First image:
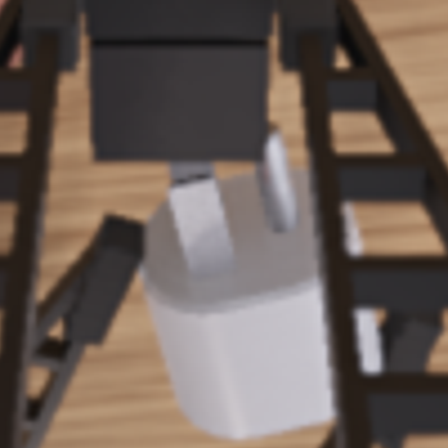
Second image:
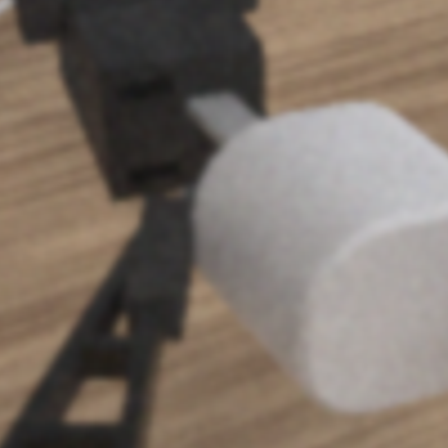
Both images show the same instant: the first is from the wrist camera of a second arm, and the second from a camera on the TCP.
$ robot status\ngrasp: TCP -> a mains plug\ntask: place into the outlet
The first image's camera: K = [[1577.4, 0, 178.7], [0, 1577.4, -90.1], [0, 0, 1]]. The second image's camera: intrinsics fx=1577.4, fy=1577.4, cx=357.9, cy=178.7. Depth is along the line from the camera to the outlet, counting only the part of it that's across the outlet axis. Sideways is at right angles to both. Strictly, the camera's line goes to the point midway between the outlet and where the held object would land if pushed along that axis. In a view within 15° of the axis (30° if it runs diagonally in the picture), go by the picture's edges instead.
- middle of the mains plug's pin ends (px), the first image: (221, 139)
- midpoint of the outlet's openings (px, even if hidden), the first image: (179, 112)
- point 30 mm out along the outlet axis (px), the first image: (179, 273)
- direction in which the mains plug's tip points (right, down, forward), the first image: [-0.20, -0.82, -0.54]
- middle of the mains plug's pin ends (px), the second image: (239, 139)
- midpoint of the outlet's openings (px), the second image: (187, 125)
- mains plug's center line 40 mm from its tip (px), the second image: (398, 288)
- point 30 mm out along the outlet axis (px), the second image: (249, 240)
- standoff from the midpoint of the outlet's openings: 5 mm
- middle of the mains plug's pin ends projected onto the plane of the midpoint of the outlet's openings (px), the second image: (228, 121)
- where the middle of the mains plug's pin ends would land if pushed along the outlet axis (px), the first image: (221, 109)

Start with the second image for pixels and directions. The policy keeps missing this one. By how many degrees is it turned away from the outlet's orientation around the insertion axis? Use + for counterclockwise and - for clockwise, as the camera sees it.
-7°

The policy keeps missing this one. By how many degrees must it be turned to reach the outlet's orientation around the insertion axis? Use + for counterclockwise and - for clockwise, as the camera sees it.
7°

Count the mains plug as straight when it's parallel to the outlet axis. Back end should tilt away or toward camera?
toward

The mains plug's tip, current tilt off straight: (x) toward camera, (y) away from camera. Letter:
x

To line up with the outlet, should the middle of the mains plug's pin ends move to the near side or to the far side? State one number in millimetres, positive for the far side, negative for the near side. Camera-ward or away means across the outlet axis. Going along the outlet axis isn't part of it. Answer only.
-3

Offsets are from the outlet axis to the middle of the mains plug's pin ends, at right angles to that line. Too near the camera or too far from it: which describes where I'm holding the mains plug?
Too far from it.

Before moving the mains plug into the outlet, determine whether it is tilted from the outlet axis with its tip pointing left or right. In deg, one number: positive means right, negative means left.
-10

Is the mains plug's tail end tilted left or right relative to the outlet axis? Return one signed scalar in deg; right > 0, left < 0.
+10

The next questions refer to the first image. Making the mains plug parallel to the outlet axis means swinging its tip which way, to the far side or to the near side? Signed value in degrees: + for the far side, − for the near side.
0
